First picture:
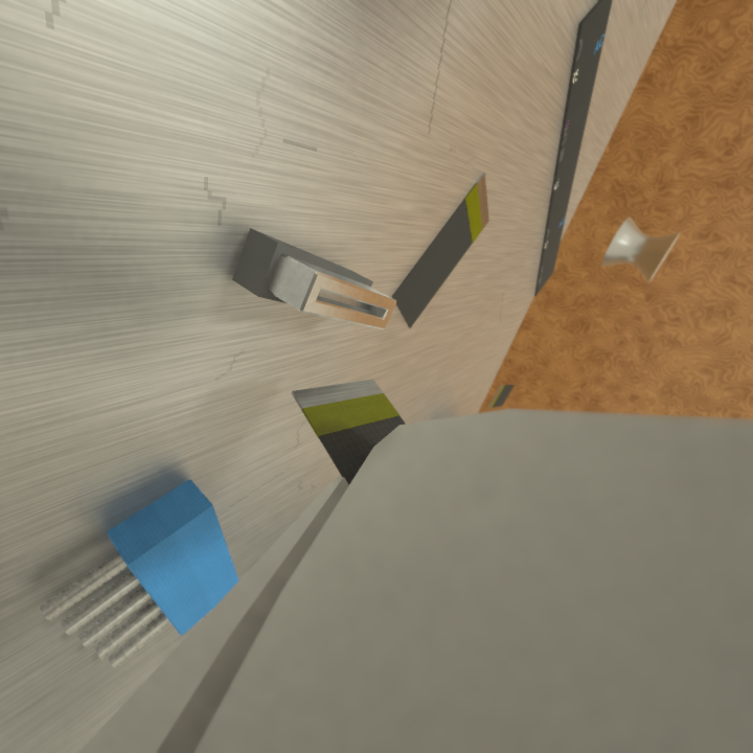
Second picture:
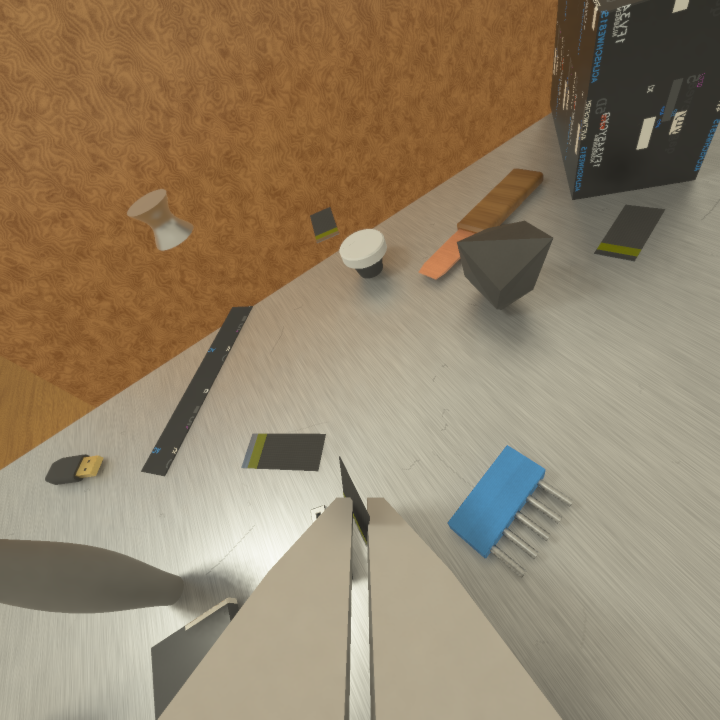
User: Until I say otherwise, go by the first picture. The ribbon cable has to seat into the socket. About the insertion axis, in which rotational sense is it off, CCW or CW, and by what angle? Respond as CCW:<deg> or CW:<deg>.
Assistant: CCW:13
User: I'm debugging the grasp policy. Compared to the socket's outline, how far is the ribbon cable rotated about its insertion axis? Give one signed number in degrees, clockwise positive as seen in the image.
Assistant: -13°
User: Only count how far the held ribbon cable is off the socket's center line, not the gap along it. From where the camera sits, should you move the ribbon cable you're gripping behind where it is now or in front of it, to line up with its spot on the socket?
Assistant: In front
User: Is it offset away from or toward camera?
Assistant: Away
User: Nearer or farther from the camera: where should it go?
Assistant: nearer
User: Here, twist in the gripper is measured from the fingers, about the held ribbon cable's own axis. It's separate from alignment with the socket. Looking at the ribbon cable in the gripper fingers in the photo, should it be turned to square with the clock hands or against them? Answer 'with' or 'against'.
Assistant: with
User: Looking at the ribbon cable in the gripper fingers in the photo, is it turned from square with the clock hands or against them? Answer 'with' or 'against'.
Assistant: against
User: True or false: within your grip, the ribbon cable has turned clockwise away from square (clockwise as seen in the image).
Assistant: False
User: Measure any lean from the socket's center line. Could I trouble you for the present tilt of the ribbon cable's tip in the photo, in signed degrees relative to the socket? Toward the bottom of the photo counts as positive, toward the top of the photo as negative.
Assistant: -18°
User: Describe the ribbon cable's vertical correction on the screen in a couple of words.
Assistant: Move it up
